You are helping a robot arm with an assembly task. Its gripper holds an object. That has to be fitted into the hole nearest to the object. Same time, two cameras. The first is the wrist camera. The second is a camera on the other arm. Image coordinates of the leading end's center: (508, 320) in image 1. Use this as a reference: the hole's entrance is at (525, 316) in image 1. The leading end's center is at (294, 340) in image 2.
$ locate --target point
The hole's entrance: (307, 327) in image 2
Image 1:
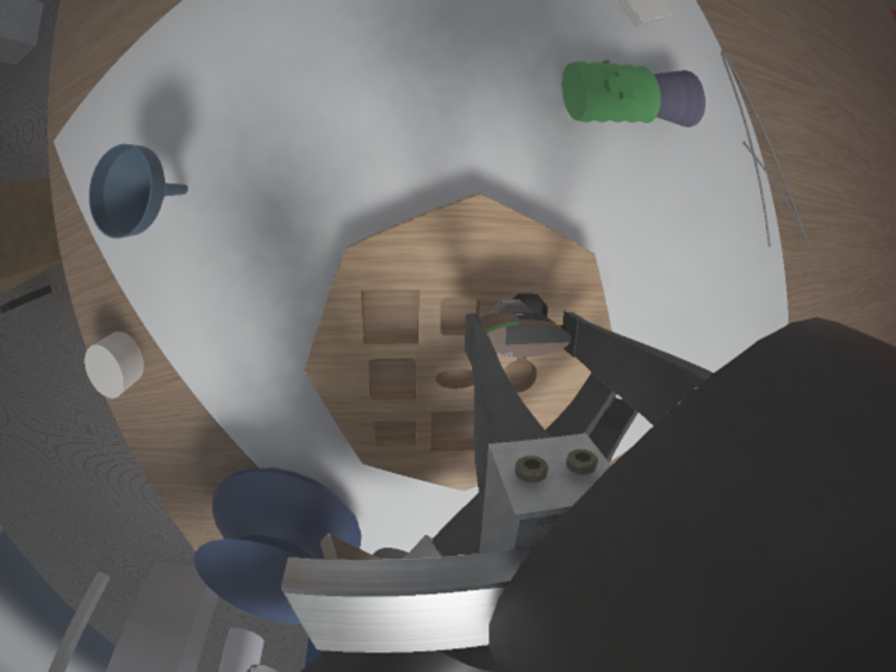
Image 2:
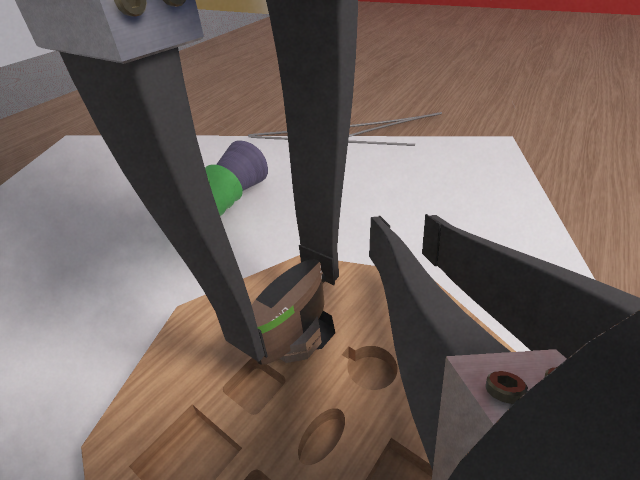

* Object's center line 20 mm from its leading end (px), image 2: (288, 308)
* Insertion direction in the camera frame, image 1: [-0.11, -0.34, 0.93]
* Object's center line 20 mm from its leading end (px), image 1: (520, 333)
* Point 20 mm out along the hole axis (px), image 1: (538, 329)
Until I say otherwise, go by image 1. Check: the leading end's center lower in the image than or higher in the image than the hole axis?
Lower
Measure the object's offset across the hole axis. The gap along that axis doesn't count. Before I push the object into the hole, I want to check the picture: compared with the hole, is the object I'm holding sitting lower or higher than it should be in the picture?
lower
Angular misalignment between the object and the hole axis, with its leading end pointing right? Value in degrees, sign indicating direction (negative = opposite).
-0.1
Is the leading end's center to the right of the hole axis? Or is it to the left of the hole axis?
Left
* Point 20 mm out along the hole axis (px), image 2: (304, 297)
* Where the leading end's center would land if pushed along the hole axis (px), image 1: (506, 318)
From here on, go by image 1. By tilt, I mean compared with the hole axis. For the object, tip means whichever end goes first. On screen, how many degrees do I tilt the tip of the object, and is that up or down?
2.0°, up
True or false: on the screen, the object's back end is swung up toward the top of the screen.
True
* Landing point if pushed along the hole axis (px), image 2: (295, 344)
